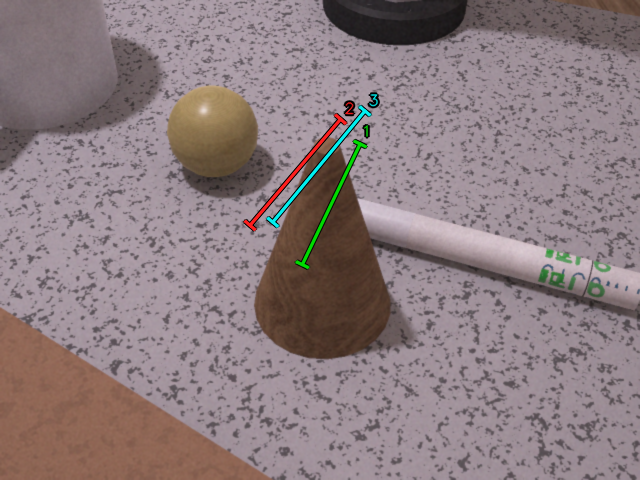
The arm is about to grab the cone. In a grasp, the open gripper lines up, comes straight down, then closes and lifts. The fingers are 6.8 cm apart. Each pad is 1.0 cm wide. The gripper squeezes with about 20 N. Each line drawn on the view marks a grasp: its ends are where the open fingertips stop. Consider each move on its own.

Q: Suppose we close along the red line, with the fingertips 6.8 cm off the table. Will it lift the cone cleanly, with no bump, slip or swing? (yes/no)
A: no

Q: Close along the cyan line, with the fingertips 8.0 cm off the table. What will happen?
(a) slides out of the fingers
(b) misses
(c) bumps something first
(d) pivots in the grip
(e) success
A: e
